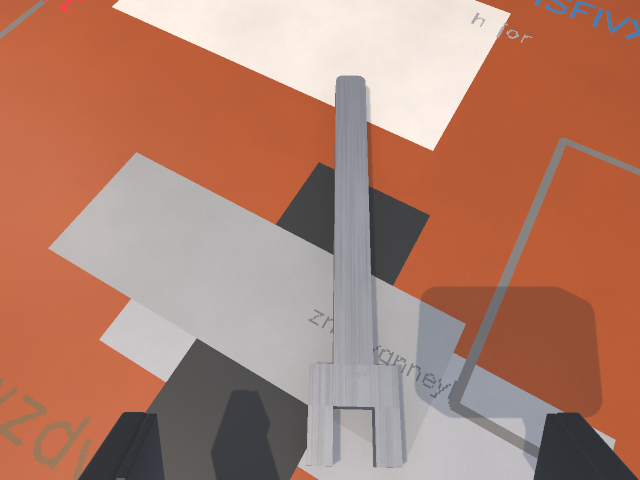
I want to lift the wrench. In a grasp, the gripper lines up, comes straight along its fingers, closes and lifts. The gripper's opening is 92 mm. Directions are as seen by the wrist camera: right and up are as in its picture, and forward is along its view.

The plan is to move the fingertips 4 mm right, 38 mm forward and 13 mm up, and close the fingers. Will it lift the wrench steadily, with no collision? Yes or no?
Yes

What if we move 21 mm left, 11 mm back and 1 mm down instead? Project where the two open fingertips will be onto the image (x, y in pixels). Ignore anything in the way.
(46, 478) and (465, 477)

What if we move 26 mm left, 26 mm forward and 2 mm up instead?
(102, 404) and (410, 405)

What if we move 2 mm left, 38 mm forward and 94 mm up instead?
(197, 106) and (479, 109)
